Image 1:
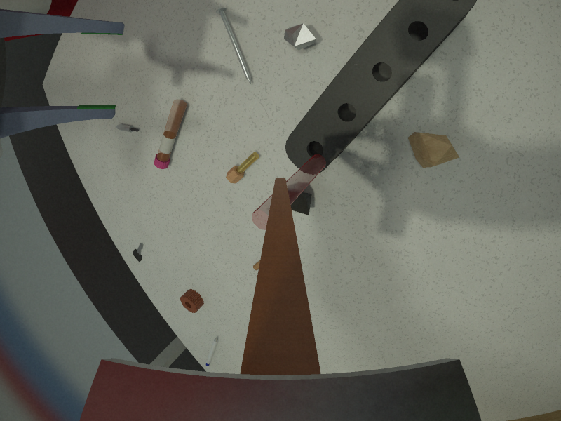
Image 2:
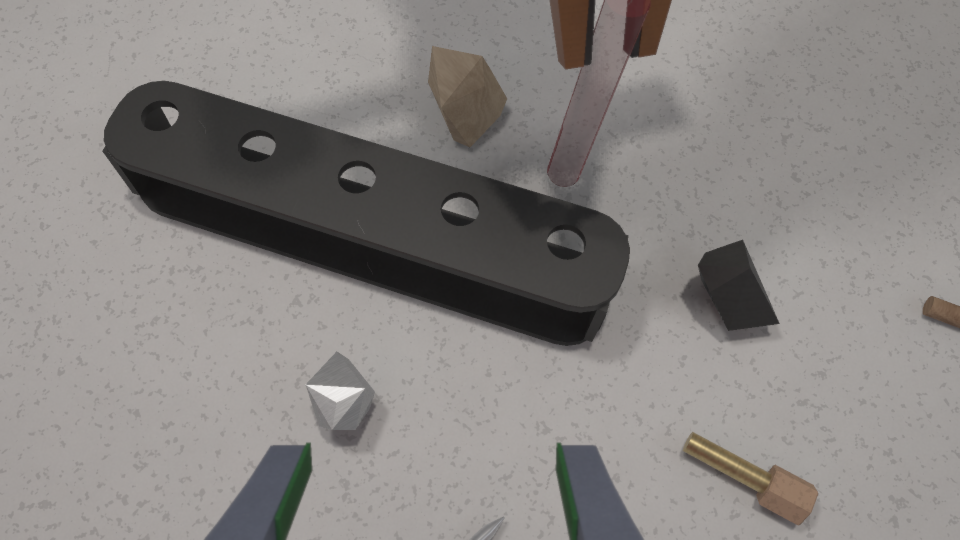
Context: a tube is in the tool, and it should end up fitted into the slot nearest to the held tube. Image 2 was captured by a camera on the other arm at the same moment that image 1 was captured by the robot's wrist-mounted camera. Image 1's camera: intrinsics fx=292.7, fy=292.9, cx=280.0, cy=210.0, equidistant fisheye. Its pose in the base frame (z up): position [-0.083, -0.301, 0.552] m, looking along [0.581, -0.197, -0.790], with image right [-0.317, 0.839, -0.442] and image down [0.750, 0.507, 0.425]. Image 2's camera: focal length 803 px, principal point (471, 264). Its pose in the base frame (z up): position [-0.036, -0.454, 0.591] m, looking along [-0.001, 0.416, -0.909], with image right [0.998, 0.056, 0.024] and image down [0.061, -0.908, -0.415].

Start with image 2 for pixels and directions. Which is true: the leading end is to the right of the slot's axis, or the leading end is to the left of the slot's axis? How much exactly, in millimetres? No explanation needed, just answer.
6.3 mm left

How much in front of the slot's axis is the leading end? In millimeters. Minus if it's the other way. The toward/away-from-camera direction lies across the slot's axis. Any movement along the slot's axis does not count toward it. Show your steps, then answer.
Image 2: leading end at (562, 174), slot at (566, 242)
Image 1: leading end at (319, 161), slot at (315, 149)
Let g be the gap along the axis, d the offset away from image 2's camera, and s the offset to the right in image 2
s ≈ -6.3 mm
In image 2 it looks 18.6 mm out along the axis: 0.46 g + 0.89 d + 0.02 s = 18.6
In image 1 it looks 2.2 mm out along the axis: 0.42 g - 0.24 d + 0.88 s = 2.2
Solving: g = 23.5 mm, d = 8.9 mm
=> -8.9

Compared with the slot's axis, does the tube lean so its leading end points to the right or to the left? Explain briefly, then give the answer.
Leading end at (562, 174)
50 mm back along its center line: (605, 61)
If it were straight, that would be at (590, 63)
The difference has a component of 13.8 px to the right
At about 4.29 px/mm, that's 13.8 / 4.29 = 3.2 mm
Its tail end leans asin(3.2 / 50) = 4° that way, so its leading end points to the left
=> left

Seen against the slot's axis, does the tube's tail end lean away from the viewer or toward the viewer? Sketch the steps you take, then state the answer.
If it were straight, the tube would be seen about 32° from end-on
It's seen about 34° from end-on
Its tail end leans 34 - 32 = 2° away from the viewer, so its leading end points toward the viewer
=> away
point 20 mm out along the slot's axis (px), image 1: (304, 157)
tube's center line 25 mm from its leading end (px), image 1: (303, 177)
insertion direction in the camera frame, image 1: [0.44, -0.43, 0.79]
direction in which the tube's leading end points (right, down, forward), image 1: [0.45, -0.49, 0.75]
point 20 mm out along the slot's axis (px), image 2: (575, 211)
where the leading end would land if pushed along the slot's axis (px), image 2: (553, 212)
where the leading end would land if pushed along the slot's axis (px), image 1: (330, 151)
